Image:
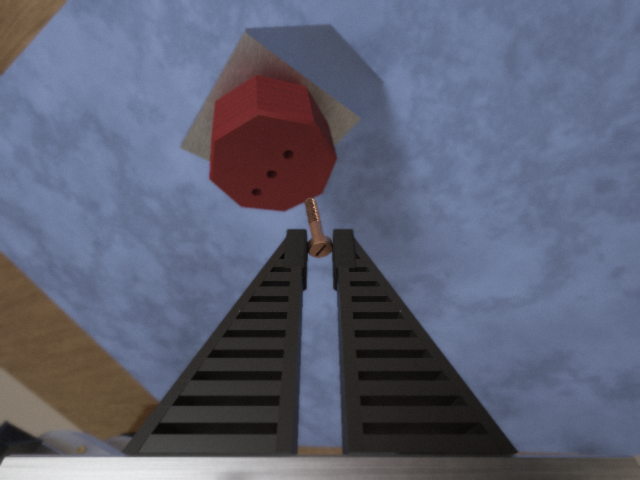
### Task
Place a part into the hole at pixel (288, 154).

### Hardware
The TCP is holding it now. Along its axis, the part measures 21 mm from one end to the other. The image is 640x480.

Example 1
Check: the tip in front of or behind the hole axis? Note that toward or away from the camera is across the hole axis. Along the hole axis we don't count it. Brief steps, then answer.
Tip at x=310, y=202, hole at x=288, y=154
Gap along the axis ≈ 30.5 mm
Pushed straight in, it lands at x=301, y=145
Its miss has a component of 7.1 px toward the viewer
Scale that way ≈ 2.09 px/mm
Offset = 7.1 / 2.09 = 3.4 mm
Answer: In front
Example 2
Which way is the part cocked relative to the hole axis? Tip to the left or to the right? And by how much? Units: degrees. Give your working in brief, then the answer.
Tip at x=310, y=202
20 mm back along its center line: x=320, y=247
If it were straight, that would be at x=318, y=250
The difference has a component of 2.3 px to the right
At about 3.37 px/mm, that's 2.3 / 3.37 = 0.7 mm
Its rear end leans asin(0.7 / 20) = 2° that way, so its tip points to the left
Answer: Left, 2 degrees
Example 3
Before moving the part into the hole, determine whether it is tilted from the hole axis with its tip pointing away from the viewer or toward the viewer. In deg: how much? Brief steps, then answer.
If it were straight, the part would be seen about 46° from end-on
It's seen about 43° from end-on
Its rear end leans 46 - 43 = 3° toward the viewer, so its tip points away from the viewer
Answer: Away, 3 degrees
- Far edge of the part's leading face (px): x=310, y=206
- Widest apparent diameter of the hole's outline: 11 px
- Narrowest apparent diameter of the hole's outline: 9 px
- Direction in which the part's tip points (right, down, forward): [-0.16, -0.74, 0.65]
